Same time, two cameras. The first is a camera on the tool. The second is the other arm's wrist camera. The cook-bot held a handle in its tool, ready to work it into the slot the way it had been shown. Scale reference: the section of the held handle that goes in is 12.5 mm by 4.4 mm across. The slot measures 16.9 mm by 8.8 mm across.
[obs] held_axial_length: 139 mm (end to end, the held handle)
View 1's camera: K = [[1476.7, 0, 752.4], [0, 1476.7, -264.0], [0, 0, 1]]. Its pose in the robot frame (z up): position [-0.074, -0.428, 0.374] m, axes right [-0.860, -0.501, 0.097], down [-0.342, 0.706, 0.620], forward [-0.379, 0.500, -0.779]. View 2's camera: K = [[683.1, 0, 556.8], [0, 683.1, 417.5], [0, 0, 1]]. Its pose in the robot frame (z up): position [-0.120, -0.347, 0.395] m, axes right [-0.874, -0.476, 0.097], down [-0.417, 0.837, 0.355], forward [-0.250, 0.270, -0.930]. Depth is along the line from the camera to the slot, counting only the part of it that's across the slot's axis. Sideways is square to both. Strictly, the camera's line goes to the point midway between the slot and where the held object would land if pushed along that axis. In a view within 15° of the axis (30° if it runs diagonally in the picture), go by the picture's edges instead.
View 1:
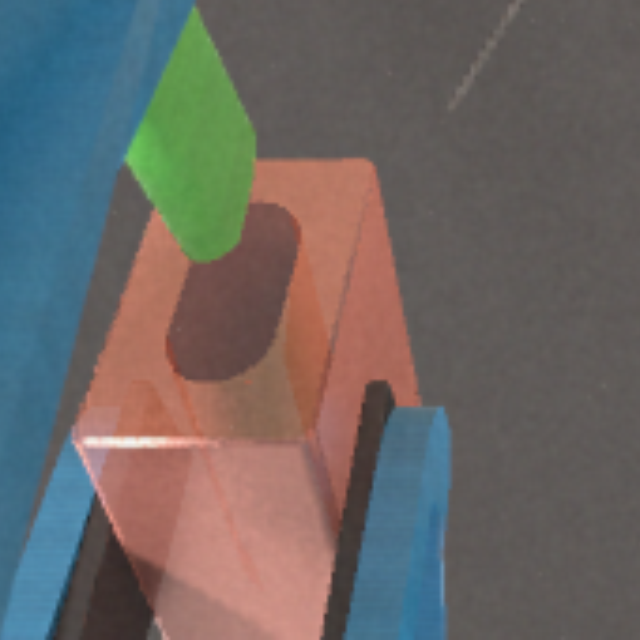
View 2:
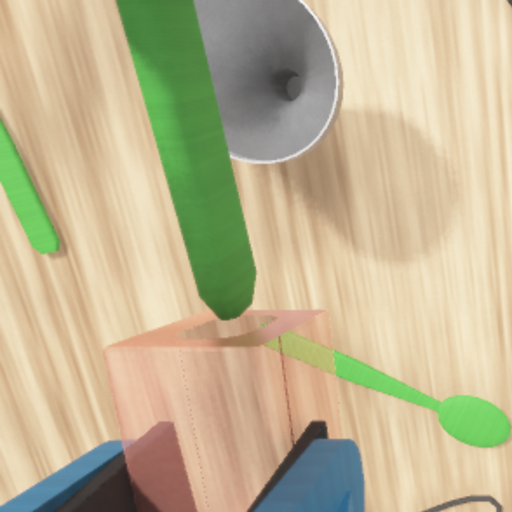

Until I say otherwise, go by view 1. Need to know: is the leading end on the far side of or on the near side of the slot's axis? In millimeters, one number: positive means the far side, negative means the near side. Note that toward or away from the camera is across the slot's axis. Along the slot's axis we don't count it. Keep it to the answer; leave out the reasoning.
7.1
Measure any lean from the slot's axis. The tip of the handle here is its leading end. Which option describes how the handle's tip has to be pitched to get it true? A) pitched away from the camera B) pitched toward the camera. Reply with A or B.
B
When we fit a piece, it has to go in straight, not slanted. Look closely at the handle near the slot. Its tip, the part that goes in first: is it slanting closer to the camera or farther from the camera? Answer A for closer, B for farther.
B
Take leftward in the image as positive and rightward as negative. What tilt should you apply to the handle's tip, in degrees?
6°
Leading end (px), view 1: (231, 210)
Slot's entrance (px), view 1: (235, 287)
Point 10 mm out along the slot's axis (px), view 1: (213, 213)
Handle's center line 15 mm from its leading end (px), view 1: (186, 128)
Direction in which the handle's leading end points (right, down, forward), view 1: [-0.02, 0.67, 0.74]
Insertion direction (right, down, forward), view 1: [-0.03, 0.81, 0.59]
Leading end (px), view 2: (236, 310)
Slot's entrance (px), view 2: (230, 325)
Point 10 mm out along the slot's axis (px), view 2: (218, 248)
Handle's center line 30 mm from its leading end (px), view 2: (175, 72)
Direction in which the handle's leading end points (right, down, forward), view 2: [0.00, 0.86, 0.50]
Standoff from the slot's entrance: 0.9 mm
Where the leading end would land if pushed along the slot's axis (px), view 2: (237, 316)
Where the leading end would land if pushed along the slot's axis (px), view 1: (232, 217)
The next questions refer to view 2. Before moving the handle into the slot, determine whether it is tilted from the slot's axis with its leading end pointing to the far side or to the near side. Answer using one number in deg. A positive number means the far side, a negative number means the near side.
11
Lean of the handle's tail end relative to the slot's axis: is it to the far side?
No
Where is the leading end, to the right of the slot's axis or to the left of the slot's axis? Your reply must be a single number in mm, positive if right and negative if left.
1.0
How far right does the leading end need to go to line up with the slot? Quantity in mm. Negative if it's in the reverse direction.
-1.0
